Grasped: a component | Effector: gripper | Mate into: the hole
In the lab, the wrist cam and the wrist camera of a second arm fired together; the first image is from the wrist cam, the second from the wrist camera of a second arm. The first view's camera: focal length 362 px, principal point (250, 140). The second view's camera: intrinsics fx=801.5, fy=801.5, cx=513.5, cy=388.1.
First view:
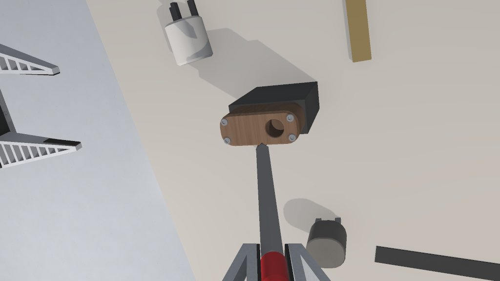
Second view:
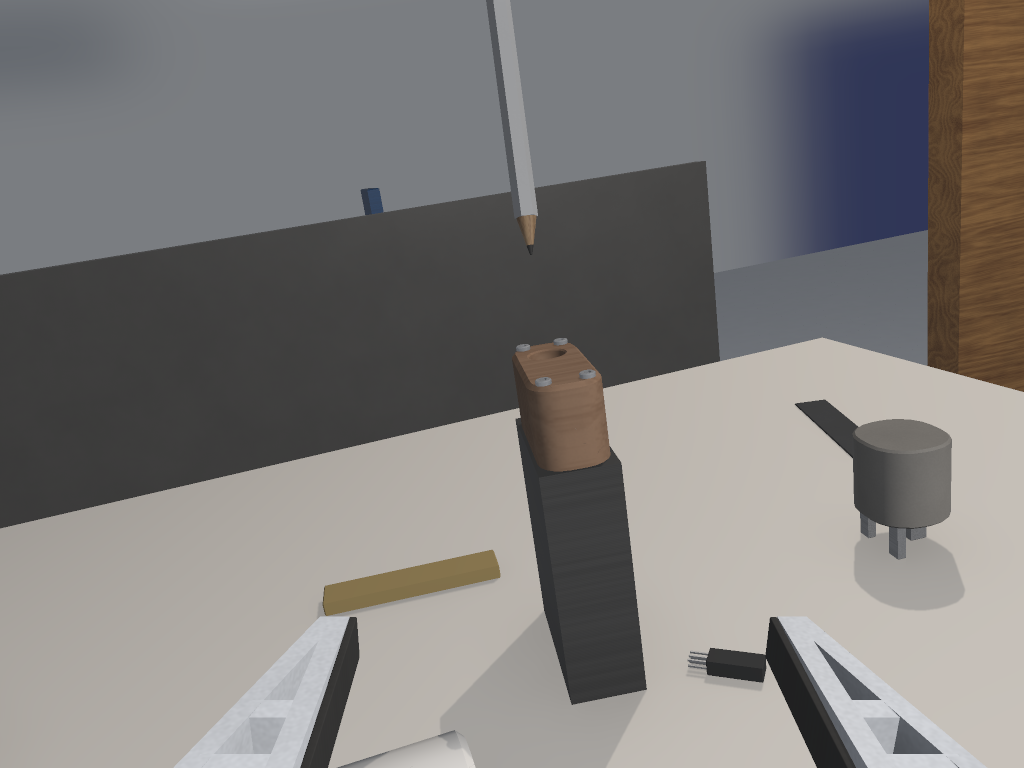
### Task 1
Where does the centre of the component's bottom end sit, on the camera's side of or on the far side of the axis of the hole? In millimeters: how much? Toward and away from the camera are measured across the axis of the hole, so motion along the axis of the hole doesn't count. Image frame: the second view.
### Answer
0 mm

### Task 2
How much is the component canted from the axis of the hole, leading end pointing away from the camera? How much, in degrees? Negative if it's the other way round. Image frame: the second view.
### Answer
-16.3

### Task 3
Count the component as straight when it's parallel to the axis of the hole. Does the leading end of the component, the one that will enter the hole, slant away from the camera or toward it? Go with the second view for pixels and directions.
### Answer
toward
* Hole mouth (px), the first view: (274, 128)
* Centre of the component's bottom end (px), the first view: (261, 143)
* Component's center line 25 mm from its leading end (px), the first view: (263, 157)
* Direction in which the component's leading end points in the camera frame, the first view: [0.00, -0.32, 0.95]
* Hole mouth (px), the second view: (546, 353)
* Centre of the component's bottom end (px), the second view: (531, 254)
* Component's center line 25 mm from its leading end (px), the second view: (522, 187)
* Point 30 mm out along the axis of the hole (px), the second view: (536, 276)
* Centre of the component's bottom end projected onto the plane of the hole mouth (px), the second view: (544, 354)
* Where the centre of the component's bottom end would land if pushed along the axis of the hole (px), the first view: (274, 127)
